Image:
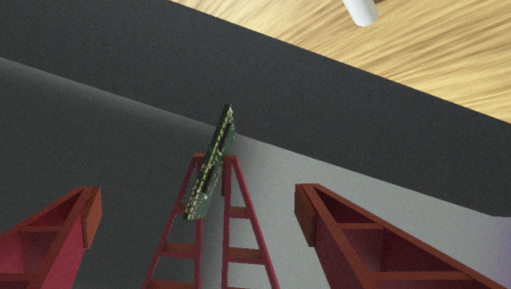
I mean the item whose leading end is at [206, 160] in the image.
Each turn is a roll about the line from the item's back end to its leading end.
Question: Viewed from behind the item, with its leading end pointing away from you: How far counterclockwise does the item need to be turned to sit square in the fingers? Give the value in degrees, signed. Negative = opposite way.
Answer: -18
